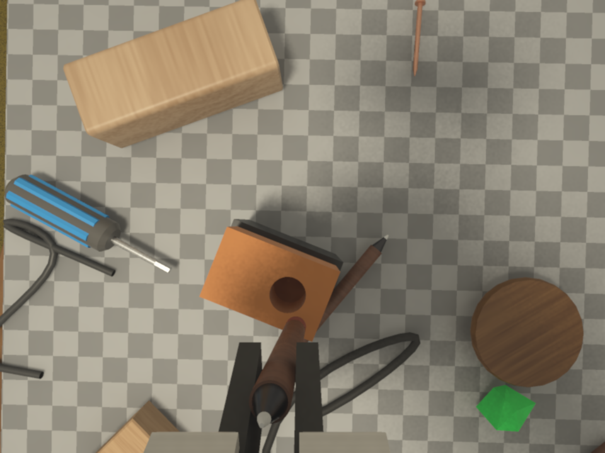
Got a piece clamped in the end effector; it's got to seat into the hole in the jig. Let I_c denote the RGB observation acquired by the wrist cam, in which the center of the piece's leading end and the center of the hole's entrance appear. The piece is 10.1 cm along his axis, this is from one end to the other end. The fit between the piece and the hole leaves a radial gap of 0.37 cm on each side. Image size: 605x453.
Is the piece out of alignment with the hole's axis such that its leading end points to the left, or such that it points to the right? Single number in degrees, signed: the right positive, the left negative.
2
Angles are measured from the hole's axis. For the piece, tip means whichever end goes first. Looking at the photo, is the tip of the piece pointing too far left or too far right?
It's pointing too far right.
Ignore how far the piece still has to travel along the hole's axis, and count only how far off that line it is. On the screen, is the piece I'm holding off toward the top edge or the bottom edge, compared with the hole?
bottom
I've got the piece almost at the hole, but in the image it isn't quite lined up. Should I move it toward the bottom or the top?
top
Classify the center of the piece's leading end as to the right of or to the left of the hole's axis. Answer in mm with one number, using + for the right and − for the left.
3.8
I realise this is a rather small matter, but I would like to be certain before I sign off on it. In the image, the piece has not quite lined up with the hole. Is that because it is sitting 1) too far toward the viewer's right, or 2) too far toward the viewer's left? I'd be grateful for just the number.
1
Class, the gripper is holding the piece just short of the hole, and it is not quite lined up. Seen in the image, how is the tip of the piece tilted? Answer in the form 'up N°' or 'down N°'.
down 5°
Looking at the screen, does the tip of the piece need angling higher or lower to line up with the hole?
Higher
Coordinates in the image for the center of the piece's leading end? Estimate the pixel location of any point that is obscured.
[295, 326]
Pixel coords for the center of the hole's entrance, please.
[287, 295]
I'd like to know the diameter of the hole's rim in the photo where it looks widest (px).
36
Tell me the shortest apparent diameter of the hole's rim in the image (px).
36
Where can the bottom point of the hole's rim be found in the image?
[287, 313]
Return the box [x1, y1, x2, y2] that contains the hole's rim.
[269, 276, 305, 313]
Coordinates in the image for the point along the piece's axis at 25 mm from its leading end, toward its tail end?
[291, 338]
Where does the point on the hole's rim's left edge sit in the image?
[269, 294]
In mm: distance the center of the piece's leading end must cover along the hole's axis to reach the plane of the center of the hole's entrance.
Hard to tell when looking along the axis: roughly 0 to 7 mm. A look from the side would help.
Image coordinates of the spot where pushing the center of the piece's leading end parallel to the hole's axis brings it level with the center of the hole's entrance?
[296, 323]
